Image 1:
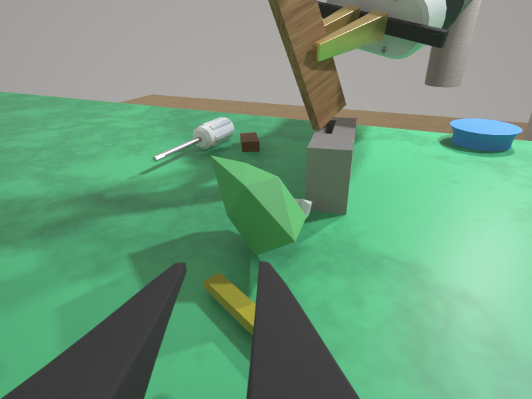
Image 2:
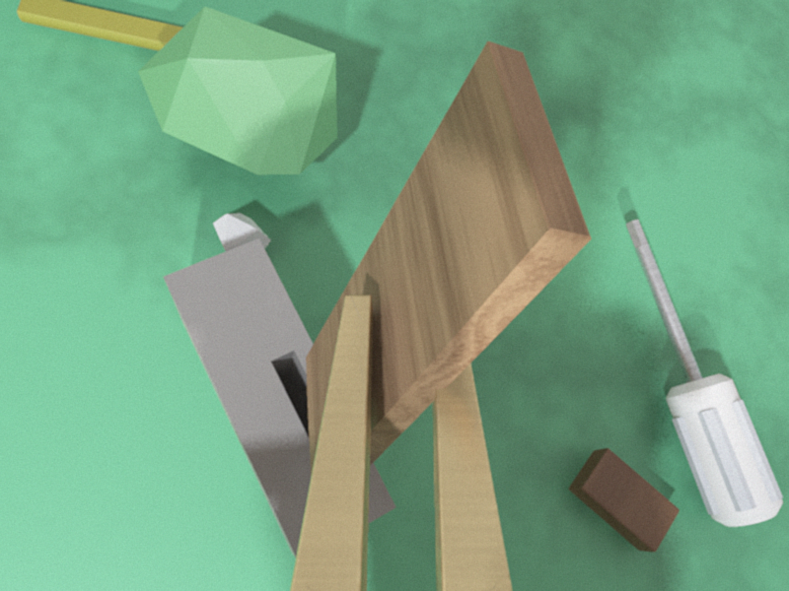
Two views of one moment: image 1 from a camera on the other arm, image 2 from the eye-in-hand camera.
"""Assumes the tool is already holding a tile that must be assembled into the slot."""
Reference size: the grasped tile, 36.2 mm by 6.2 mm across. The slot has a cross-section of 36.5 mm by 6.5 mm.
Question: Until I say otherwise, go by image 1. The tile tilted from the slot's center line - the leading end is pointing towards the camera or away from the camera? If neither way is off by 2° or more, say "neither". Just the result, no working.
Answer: away
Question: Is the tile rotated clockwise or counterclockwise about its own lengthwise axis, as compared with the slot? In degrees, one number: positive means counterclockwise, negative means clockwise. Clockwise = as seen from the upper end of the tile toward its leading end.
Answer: -27
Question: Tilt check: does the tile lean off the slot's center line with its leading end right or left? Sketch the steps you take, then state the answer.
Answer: Leading end at (330, 117)
50 mm back along its center line: (308, 45)
If it were straight, that would be at (335, 39)
The difference has a component of 26.7 px left
At about 1.58 px/mm, that's 26.7 / 1.58 = 16.9 mm
Its upper end leans asin(16.9 / 50) = 20° that way, so its leading end points right
Final answer: right
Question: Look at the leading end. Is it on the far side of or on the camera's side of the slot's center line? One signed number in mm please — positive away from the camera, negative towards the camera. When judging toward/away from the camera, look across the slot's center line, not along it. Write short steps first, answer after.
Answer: Leading end at (330, 117), slot at (329, 126)
Gap along the axis ≈ 6.1 mm
Pushed straight in, it lands at (329, 125)
Its miss has a component of 0.8 px away from the camera
Scale that way ≈ 0.37 px/mm
Offset = 0.8 / 0.37 = 2.2 mm
Final answer: 2.2
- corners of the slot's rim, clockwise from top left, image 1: (327, 120), (336, 120), (331, 133), (321, 133)
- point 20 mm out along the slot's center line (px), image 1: (331, 97)
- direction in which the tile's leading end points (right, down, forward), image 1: [0.38, 0.79, 0.49]
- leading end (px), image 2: (320, 424)
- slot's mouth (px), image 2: (314, 419)
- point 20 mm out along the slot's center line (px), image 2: (321, 408)
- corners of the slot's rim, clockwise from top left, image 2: (270, 361), (294, 350), (359, 480), (335, 493)
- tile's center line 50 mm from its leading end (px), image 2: (402, 312)
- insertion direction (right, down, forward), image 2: [-0.21, 0.30, 0.93]
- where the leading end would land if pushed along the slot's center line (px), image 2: (318, 427)
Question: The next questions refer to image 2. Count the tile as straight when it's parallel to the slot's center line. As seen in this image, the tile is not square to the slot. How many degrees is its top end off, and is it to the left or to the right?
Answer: 12 degrees, to the right
